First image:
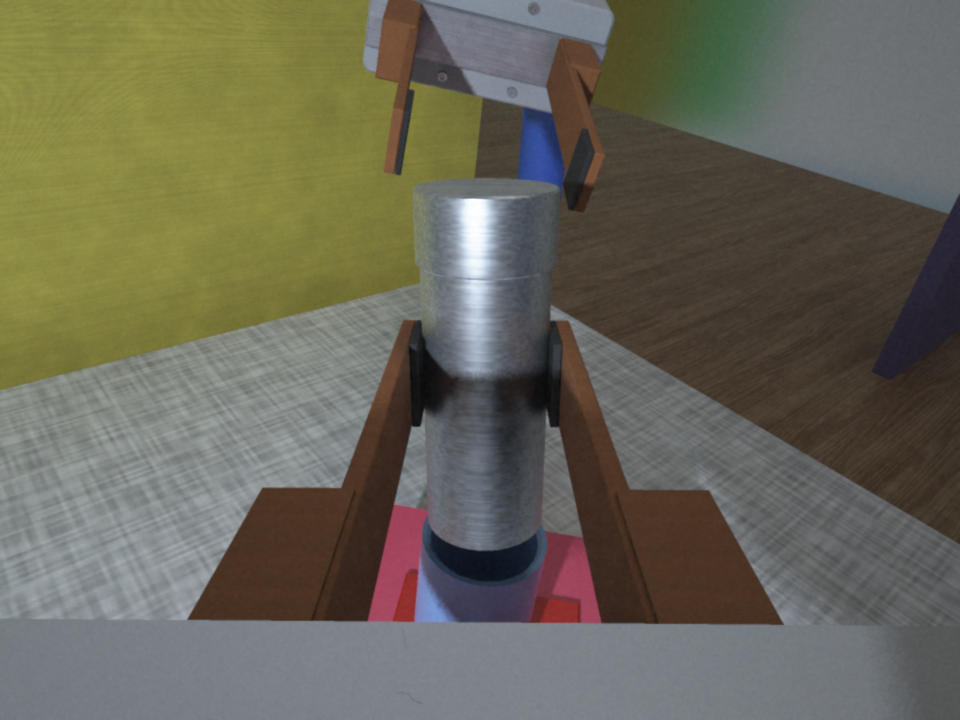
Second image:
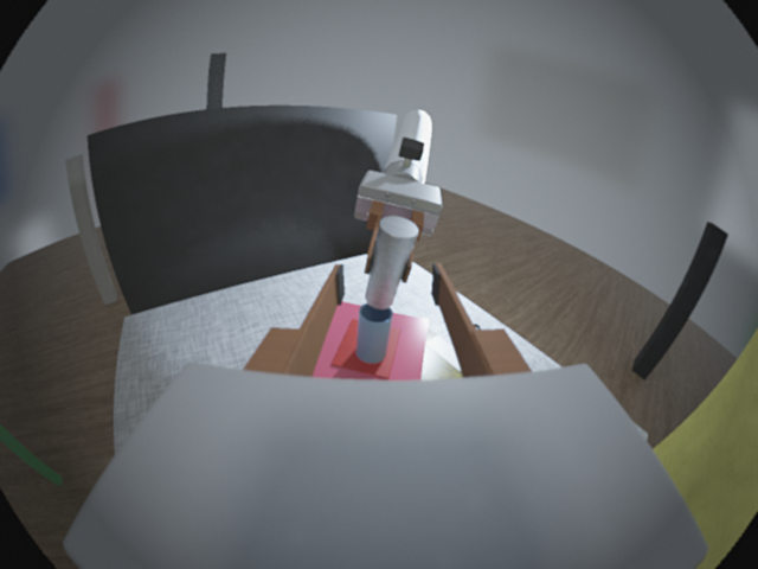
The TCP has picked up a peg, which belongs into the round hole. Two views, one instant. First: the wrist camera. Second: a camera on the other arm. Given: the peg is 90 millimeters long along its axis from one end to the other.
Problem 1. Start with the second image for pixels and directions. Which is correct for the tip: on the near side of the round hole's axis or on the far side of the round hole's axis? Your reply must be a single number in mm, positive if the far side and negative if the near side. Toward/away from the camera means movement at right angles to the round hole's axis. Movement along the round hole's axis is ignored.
6.3

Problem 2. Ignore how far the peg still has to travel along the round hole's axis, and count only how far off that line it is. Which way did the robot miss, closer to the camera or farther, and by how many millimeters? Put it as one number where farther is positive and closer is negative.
+6.3 mm

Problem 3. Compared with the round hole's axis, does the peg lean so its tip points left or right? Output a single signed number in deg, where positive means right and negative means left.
-6

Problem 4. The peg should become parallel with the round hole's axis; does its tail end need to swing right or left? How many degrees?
left, 6°

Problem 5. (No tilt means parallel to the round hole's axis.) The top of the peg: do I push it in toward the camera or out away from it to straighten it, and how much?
Out away from the camera, 11 degrees

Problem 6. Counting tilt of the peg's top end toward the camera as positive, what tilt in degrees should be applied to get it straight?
-11°
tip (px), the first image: (484, 514)
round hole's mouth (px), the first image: (484, 535)
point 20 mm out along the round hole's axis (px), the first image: (492, 485)
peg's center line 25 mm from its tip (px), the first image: (485, 435)
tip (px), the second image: (379, 297)
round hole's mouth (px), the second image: (376, 311)
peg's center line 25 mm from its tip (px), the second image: (384, 280)
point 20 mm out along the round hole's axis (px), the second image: (377, 296)
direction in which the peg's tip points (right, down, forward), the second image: [-0.20, 0.72, 0.66]
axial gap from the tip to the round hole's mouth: 14.7 mm
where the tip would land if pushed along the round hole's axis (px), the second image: (378, 308)
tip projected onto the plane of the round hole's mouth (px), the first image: (479, 551)

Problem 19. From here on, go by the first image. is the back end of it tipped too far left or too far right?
left
